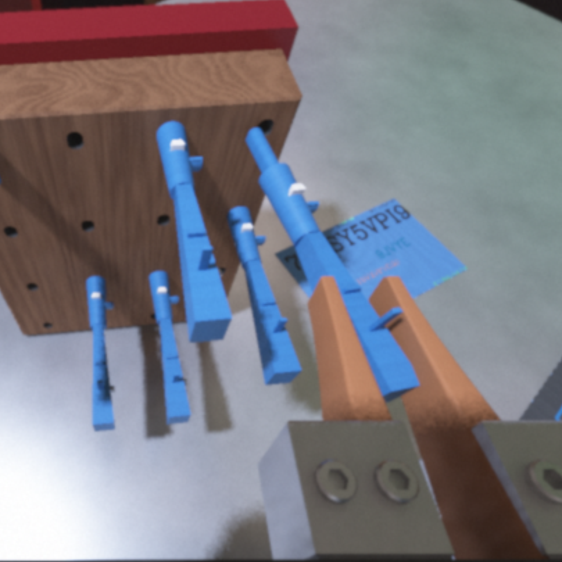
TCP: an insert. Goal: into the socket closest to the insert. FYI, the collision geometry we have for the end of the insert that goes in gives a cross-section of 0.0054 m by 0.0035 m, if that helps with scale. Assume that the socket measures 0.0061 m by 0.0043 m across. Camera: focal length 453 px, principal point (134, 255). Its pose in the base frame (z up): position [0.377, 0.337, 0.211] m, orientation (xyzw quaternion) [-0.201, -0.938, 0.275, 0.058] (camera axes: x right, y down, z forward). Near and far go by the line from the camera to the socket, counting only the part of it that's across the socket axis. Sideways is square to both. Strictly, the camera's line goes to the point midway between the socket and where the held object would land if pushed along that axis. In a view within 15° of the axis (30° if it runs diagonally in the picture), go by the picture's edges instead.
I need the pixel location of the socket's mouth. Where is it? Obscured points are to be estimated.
(264, 128)
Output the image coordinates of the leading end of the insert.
(253, 135)
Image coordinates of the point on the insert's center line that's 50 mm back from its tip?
(339, 300)
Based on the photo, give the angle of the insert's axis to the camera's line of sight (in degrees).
50°
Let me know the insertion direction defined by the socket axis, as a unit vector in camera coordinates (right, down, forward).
[-0.09, -0.84, 0.54]
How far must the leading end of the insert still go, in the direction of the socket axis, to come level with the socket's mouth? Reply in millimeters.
1.6 mm
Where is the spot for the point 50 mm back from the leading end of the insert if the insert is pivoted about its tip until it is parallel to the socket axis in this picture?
(310, 304)
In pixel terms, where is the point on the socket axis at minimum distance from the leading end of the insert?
(266, 132)
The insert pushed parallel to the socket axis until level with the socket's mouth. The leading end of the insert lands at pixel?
(251, 131)
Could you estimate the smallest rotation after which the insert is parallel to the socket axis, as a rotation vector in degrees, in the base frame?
[0, 0, -7]
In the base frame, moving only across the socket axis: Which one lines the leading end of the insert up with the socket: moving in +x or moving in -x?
-x
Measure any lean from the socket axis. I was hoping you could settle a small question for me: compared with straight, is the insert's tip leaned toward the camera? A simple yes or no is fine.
Yes
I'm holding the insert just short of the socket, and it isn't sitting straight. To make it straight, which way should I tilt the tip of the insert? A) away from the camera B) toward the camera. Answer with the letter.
A
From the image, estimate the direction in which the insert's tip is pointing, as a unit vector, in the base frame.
[-0.20, -0.98, 0.00]
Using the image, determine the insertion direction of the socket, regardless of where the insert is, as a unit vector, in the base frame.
[-0.32, -0.95, 0.00]
